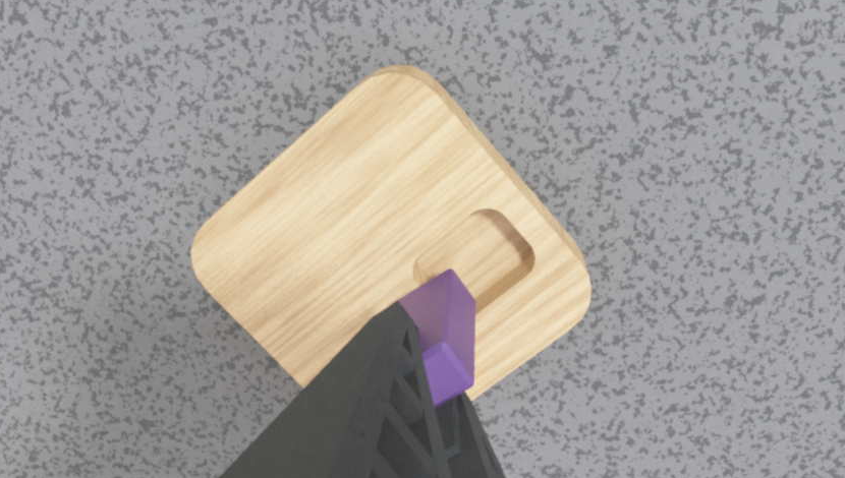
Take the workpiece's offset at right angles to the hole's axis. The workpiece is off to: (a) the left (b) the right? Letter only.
a
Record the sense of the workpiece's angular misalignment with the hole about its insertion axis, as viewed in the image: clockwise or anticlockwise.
clockwise
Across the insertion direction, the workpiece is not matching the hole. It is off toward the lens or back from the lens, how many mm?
Back from the lens, 7.7 mm.
